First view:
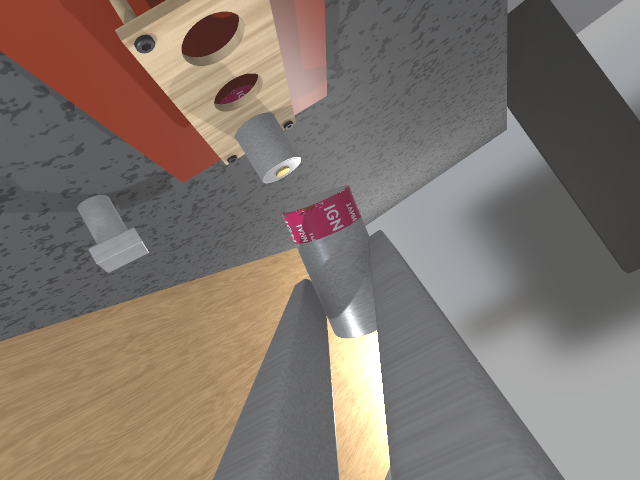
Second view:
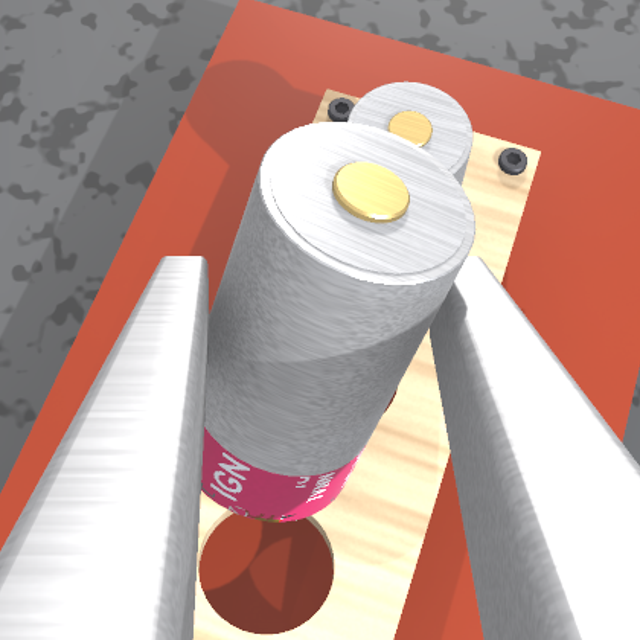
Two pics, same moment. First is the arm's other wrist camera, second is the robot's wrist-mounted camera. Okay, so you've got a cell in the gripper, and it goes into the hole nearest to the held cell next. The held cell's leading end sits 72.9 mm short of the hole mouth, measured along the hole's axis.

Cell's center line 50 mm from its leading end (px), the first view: [365, 319]
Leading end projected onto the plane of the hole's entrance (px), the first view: [212, 36]
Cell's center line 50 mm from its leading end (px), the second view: [369, 196]
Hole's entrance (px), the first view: [214, 40]
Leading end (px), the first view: [315, 198]
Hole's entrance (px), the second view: [266, 564]
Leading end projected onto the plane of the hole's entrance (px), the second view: [261, 576]
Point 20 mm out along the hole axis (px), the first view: [240, 82]
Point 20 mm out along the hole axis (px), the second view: [266, 534]
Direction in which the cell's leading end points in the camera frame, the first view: [-0.38, -0.90, -0.21]
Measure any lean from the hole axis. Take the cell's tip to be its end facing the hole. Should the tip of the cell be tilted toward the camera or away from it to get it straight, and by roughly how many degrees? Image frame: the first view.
Away from the camera, 18°
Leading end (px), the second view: [262, 442]
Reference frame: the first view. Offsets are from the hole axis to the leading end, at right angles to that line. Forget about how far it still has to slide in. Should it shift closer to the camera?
No
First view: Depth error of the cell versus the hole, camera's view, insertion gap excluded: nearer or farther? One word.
nearer
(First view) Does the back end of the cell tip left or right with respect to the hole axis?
Left
